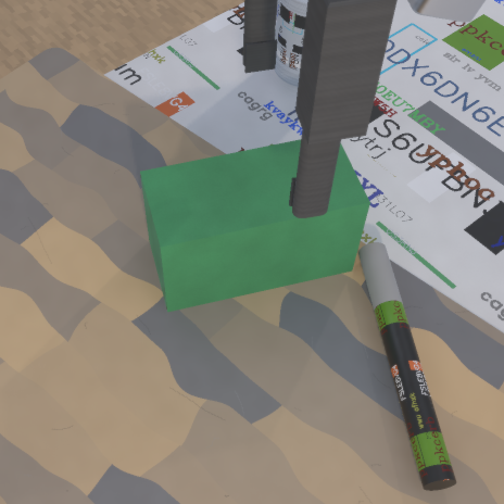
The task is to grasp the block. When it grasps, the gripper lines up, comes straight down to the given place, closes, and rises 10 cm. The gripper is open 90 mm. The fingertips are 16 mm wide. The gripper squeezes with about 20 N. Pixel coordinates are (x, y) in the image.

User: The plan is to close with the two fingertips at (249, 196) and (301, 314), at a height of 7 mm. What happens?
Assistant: It's held firmly, and lifts cleanly.
